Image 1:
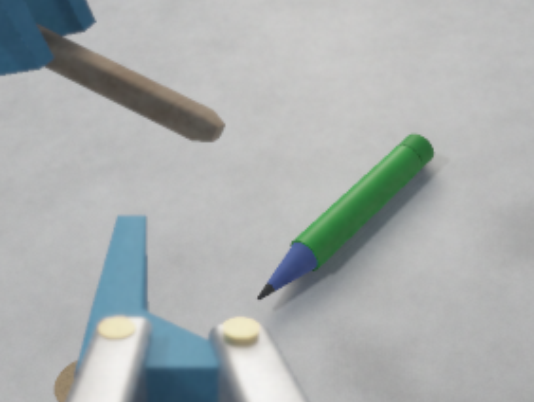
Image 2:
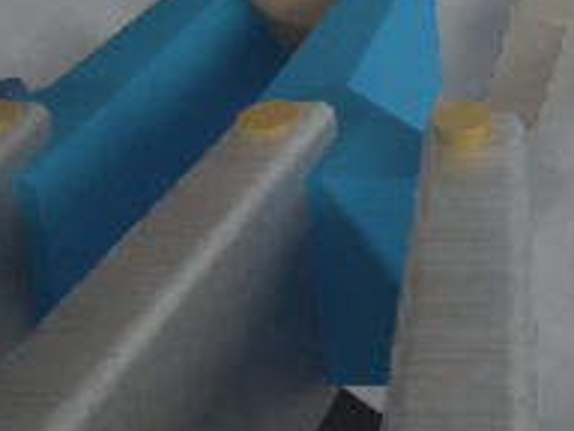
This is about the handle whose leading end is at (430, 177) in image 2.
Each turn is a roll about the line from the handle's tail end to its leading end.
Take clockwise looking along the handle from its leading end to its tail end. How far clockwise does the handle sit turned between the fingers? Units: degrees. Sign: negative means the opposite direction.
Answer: 27
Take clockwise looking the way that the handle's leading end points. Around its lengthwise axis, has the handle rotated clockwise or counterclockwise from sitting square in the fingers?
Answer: Counterclockwise
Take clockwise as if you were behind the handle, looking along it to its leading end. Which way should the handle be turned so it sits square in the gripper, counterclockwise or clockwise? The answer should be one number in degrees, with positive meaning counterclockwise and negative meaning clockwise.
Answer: -27
